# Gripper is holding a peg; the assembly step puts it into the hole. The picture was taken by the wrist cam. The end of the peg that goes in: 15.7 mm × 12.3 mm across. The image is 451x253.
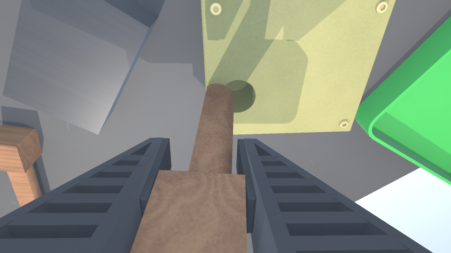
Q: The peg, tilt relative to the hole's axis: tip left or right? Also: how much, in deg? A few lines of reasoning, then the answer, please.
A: Tip at (217, 97)
50 mm back along its center line: (205, 180)
If it were straight, that would be at (220, 177)
The difference has a component of 15.4 px left
At about 3.31 px/mm, that's 15.4 / 3.31 = 4.7 mm
Its rear end leans asin(4.7 / 50) = 5° that way, so its tip points right
Answer: Right, 5°

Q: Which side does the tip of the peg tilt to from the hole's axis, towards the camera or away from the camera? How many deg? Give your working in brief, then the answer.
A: If it were straight, the peg would be seen about 28° from end-on
It's seen about 30° from end-on
Its rear end leans 30 - 28 = 2° away from the camera, so its tip points towards the camera
Answer: Towards, 2°

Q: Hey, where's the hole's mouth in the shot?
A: (237, 97)

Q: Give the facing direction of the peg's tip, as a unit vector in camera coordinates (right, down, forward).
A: [0.04, -0.59, 0.80]

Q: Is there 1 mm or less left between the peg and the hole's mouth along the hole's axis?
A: Yes

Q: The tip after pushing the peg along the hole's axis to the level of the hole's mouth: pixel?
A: (217, 97)
